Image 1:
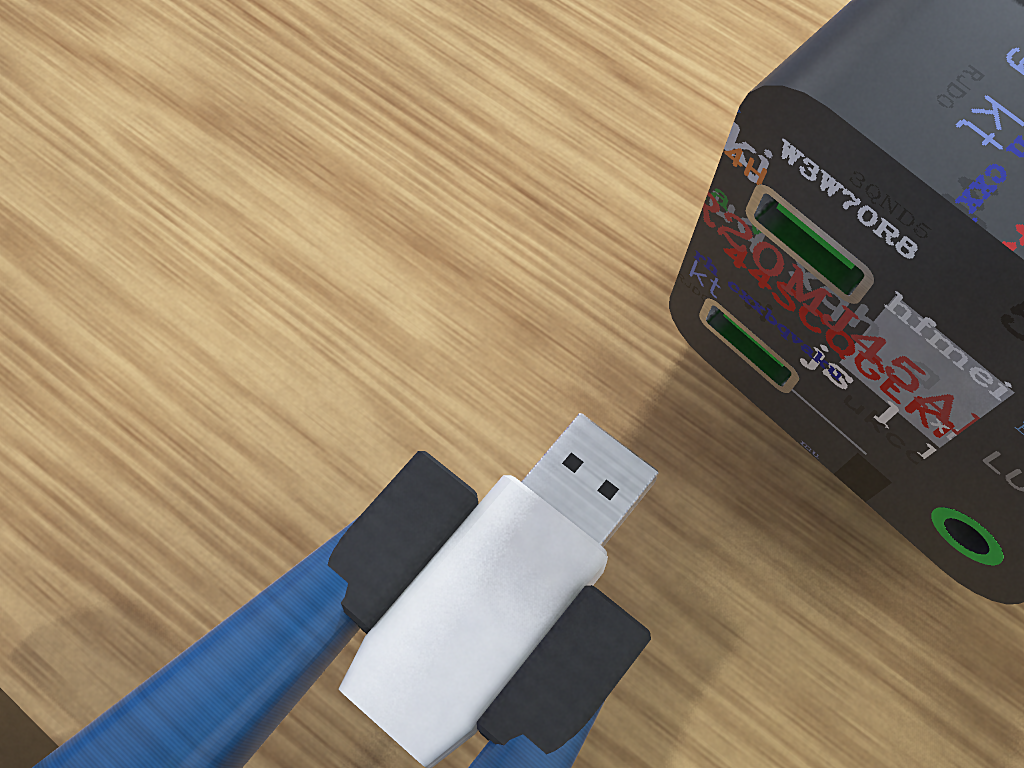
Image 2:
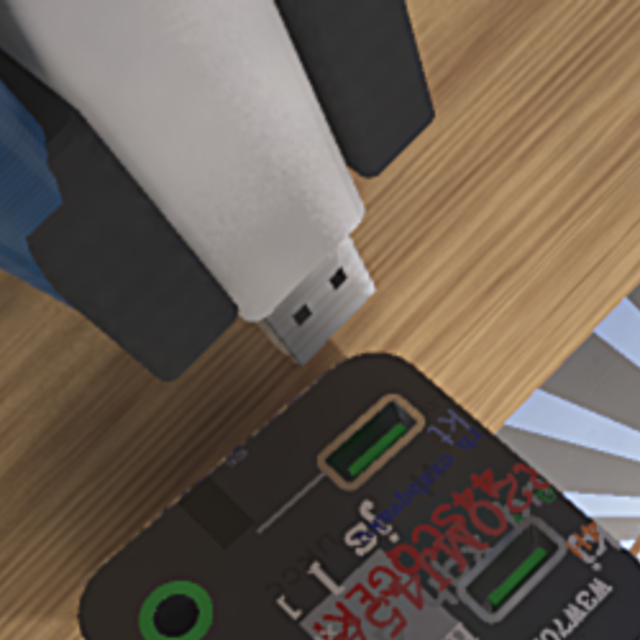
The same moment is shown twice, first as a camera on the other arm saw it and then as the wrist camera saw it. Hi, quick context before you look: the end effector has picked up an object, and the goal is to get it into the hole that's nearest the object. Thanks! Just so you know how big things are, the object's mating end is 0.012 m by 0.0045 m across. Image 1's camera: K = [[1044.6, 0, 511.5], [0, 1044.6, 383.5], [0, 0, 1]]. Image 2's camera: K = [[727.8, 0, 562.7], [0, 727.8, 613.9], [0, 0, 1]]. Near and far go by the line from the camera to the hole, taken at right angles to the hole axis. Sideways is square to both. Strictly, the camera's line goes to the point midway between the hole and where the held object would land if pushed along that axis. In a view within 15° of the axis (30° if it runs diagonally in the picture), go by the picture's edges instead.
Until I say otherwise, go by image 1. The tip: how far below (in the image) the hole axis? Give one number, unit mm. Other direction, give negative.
-2.4
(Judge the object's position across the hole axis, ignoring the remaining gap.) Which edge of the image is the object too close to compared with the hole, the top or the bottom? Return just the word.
top
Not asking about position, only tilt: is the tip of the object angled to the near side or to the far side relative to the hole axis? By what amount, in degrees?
1° to the far side
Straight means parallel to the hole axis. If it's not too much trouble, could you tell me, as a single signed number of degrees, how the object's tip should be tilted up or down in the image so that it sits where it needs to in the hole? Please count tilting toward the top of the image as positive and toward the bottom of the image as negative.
-6°
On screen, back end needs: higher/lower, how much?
Higher, 6°
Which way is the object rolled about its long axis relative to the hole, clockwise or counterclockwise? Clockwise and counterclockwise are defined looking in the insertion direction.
Counterclockwise
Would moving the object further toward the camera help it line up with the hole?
Yes
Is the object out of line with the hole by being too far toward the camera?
No
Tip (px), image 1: (618, 446)
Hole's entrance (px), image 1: (747, 345)
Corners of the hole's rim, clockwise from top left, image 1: (713, 303), (793, 372), (782, 387), (705, 320)
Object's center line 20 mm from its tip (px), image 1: (513, 573)
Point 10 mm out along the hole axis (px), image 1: (693, 399)
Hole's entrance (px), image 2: (371, 441)
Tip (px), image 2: (326, 317)
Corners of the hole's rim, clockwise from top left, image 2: (323, 460), (392, 399), (419, 422), (349, 485)
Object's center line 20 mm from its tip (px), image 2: (234, 174)
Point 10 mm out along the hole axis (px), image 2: (351, 400)
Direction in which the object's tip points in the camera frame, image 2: [0.06, 0.19, 0.98]
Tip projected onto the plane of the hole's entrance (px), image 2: (370, 413)
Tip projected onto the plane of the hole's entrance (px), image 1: (725, 340)
